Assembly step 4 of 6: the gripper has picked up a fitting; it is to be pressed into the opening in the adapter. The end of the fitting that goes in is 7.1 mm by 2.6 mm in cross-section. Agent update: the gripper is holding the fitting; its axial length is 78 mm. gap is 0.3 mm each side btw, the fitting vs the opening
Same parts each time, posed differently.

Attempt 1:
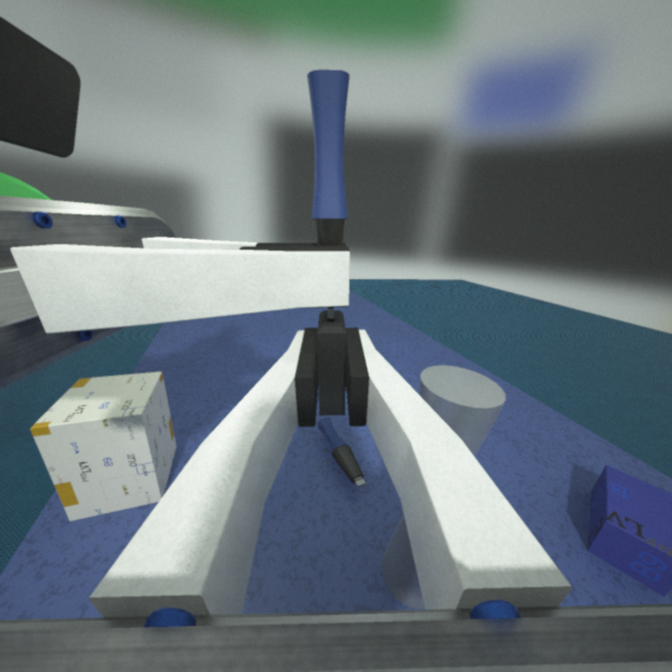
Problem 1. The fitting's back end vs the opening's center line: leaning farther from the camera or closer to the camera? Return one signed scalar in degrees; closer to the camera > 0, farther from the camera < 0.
0.0

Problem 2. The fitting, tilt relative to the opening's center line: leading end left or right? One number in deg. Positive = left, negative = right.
0.0

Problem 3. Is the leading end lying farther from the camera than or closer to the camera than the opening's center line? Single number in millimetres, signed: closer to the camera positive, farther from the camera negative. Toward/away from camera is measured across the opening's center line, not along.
0.0

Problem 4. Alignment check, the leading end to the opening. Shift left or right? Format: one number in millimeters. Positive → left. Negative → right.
0.0
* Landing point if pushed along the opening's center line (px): (330, 319)

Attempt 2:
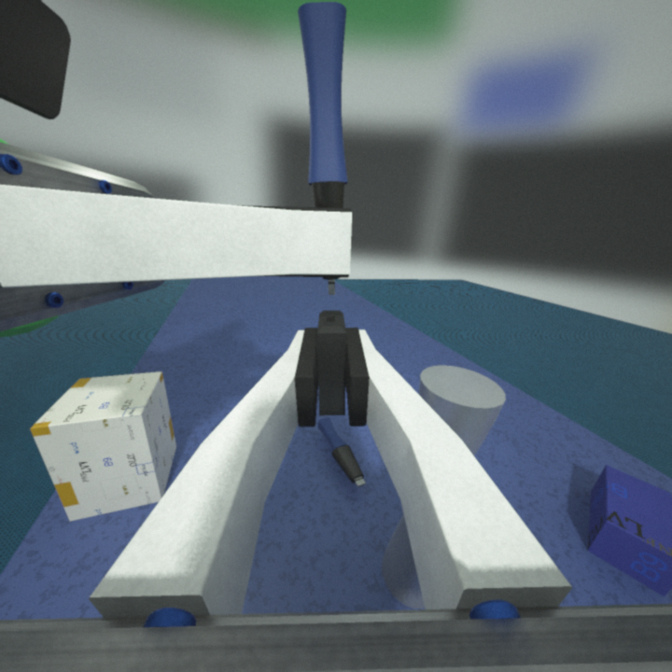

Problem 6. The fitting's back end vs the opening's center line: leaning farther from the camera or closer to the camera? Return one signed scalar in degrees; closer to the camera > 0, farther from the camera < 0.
2.8

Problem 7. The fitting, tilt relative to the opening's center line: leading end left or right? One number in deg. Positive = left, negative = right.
-1.5

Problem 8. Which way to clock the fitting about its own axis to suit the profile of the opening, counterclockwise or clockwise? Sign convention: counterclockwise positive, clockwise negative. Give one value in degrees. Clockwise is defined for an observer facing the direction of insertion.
0.0

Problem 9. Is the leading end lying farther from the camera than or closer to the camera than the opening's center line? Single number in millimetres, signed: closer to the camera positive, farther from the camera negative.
3.2

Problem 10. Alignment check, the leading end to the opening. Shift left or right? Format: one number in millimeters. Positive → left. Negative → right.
0.5
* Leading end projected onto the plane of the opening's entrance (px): (332, 321)

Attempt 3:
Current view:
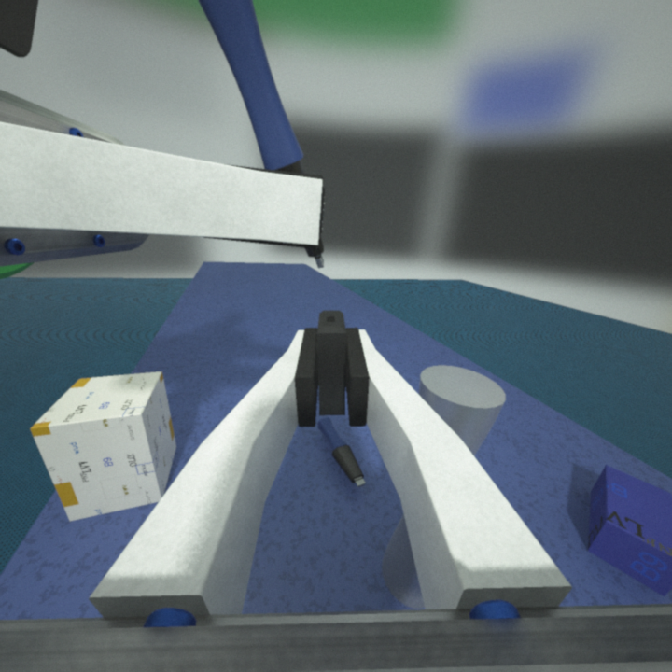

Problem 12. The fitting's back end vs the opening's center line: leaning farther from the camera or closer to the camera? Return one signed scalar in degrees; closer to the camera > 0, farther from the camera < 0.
18.7

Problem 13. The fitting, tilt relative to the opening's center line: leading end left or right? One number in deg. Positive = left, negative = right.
-17.0

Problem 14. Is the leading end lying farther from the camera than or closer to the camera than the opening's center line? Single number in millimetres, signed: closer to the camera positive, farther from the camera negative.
-7.0

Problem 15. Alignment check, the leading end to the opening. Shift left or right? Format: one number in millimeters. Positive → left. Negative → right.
-3.7
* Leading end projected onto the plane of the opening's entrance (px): (322, 314)

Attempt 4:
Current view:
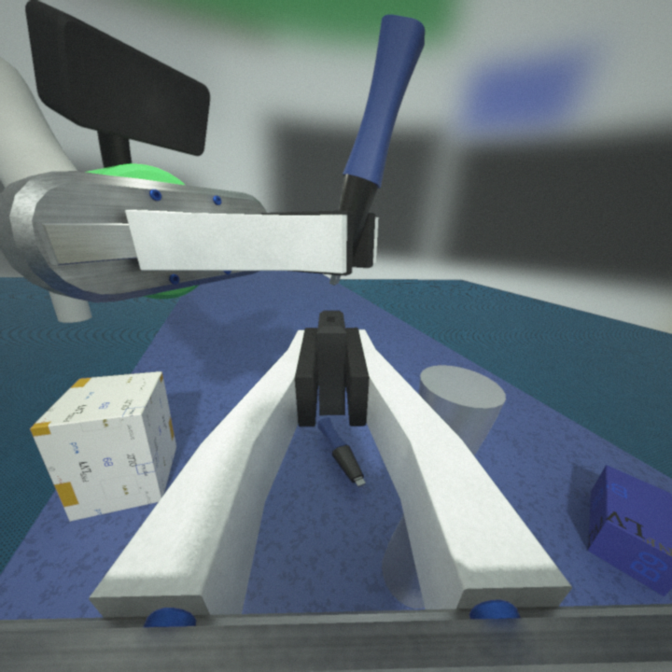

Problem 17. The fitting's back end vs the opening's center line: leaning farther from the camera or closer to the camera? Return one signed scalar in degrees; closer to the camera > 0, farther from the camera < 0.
2.4

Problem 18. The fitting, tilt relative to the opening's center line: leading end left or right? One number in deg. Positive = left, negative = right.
15.7

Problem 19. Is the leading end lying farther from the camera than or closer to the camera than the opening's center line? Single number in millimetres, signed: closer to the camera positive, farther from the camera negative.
-1.6

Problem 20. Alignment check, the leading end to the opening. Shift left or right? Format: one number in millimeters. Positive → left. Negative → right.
1.4
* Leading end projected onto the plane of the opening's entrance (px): (334, 317)

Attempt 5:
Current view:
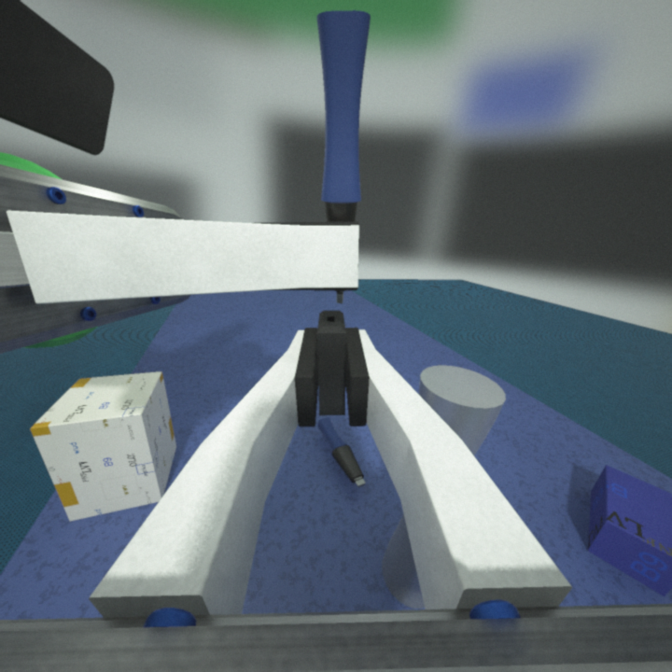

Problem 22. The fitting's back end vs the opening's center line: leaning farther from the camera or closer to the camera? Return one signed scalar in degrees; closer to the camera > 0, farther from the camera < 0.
12.9

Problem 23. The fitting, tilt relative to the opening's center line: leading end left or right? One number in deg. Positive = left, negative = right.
0.3

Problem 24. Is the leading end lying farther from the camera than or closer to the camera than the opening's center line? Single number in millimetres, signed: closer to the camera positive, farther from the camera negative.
-0.2

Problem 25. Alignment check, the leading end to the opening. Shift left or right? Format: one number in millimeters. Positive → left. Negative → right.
4.0
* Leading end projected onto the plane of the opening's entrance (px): (340, 318)

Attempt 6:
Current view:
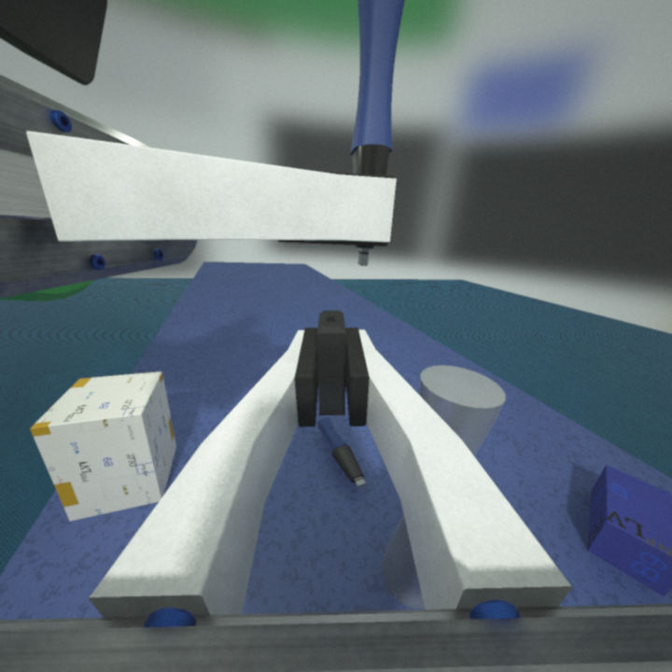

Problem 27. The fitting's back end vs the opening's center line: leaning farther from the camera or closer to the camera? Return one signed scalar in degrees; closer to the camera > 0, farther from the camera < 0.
-1.7

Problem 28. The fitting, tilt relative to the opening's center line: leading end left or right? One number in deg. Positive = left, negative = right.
2.3

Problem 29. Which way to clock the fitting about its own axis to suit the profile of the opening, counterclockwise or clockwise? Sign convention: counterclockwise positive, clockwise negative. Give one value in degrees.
-6.8

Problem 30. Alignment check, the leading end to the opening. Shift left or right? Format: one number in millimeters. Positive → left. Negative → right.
12.8
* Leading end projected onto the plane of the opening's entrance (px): (360, 319)

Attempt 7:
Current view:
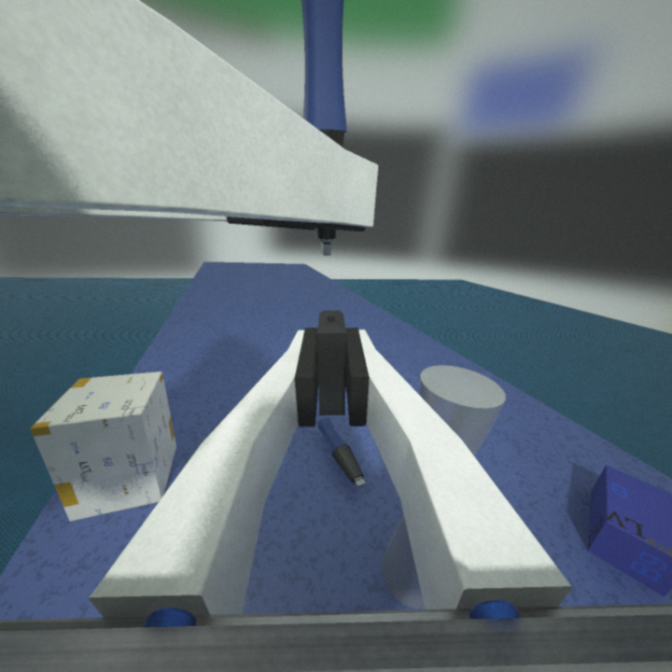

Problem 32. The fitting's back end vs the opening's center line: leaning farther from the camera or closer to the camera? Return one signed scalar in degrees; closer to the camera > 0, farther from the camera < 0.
10.2

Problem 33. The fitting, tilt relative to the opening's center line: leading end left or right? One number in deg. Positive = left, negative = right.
0.2

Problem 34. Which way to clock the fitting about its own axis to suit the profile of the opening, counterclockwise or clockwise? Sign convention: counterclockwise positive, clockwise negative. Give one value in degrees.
-13.0

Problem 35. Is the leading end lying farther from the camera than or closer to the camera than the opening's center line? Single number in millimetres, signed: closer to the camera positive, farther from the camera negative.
-0.3

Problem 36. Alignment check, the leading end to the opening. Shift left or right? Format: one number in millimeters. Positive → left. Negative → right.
-1.8
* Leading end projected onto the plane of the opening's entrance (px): (326, 318)
